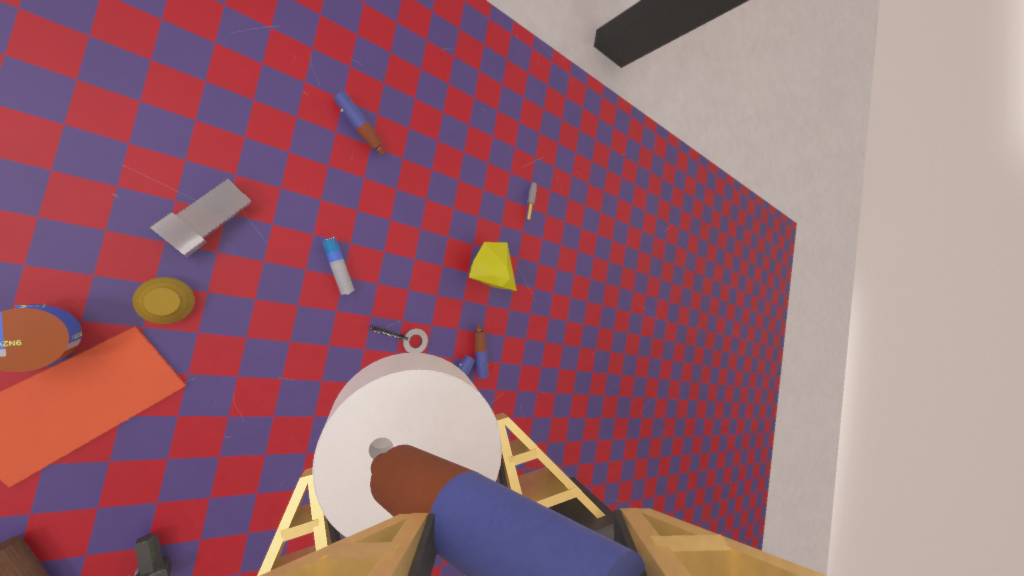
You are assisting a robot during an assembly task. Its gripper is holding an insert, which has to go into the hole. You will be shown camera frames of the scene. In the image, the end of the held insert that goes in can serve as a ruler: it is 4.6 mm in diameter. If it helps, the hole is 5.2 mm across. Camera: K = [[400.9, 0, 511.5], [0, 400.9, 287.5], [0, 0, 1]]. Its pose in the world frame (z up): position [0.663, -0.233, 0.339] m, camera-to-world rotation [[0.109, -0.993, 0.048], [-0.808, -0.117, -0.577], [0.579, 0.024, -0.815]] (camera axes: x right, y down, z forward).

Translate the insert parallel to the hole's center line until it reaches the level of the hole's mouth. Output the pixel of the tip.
(382, 439)
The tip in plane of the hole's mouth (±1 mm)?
no
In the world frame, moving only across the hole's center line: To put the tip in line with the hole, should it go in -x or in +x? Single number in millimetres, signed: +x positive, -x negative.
-2
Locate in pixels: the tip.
(381, 464)
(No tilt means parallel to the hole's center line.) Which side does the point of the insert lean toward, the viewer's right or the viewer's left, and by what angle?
The viewer's left, 27.2°
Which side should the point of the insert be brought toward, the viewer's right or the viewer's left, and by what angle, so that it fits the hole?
The viewer's right, 27.2°
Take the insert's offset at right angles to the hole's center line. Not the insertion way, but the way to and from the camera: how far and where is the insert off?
2 mm too close to the camera
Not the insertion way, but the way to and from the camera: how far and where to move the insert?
2 mm farther from the camera
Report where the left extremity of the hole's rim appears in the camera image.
(368, 450)
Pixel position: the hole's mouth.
(381, 449)
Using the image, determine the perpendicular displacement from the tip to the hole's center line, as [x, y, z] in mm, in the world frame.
[-2.1, 0.0, -0.1]
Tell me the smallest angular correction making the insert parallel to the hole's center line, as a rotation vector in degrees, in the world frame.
[-27, -7, 1]
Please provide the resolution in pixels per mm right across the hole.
4.8
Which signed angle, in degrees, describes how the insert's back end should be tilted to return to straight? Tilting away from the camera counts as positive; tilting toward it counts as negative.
+5.2°
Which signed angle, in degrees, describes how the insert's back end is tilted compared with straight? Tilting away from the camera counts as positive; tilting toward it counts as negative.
-5.2°
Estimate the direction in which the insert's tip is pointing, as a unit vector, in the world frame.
[-0.07, 0.15, -0.99]
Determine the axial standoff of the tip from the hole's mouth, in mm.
12
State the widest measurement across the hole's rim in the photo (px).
26
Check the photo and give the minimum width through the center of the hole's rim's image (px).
22
